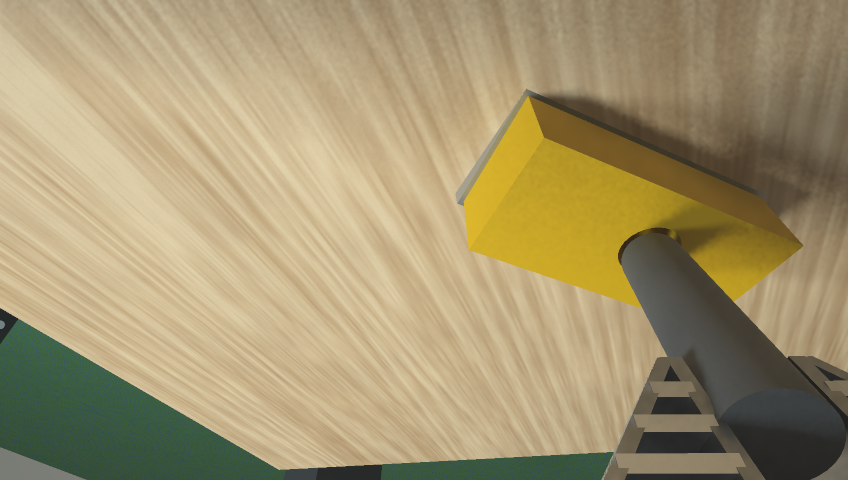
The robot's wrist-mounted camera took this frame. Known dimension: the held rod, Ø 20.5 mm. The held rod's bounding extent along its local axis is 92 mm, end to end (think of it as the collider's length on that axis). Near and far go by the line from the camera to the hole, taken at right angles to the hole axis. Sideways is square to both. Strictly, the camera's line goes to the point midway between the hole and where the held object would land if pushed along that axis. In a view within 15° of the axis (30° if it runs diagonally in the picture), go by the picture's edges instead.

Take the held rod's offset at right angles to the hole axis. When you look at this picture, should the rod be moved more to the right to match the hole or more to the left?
right
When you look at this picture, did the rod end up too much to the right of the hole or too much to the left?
left
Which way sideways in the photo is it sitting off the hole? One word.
left
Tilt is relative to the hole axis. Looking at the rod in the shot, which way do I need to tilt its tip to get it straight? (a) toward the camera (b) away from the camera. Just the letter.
a
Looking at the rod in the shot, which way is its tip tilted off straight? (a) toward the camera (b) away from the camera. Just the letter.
b
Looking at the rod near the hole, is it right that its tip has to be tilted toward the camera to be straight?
Yes
